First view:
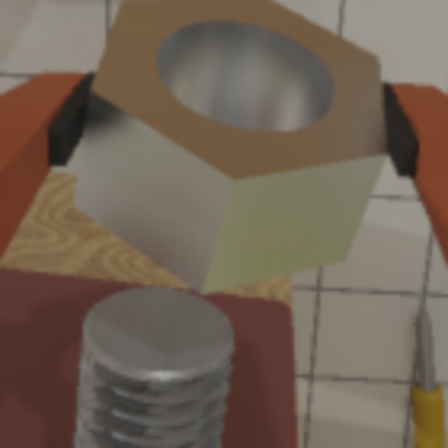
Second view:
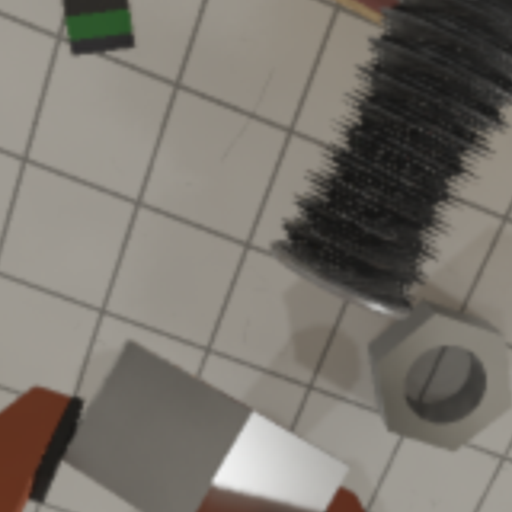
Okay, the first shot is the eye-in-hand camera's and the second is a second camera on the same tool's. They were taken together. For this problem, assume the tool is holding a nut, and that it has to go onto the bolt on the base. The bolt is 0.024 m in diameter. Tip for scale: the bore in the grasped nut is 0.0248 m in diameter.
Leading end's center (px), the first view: (217, 182)
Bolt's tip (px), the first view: (159, 326)
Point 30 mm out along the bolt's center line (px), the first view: (178, 147)
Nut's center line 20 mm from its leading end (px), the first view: (245, 74)
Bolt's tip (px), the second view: (336, 284)
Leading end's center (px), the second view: (233, 397)
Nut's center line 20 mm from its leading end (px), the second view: (172, 505)
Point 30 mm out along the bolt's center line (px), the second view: (250, 453)
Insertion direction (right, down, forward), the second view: [0.43, -0.84, -0.33]
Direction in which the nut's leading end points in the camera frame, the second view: [0.50, -0.87, -0.05]
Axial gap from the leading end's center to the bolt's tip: 24 mm
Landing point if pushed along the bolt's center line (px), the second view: (299, 263)
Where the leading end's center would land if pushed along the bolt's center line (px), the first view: (200, 318)
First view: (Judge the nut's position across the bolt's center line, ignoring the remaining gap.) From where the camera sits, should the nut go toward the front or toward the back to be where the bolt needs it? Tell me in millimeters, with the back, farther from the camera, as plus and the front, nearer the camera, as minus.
-3 mm
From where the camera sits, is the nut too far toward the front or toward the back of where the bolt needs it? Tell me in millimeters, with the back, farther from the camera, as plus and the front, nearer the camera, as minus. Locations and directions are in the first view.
+3 mm
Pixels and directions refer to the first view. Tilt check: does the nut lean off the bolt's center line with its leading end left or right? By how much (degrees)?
Left, 6°
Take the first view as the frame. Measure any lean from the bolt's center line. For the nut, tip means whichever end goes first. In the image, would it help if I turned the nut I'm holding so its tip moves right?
Yes
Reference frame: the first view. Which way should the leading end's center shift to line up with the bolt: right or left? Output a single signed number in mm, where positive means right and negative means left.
-6
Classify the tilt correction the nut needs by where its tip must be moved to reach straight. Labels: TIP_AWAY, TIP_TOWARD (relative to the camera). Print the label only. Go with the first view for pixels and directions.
TIP_TOWARD
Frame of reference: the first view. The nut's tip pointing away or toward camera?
away
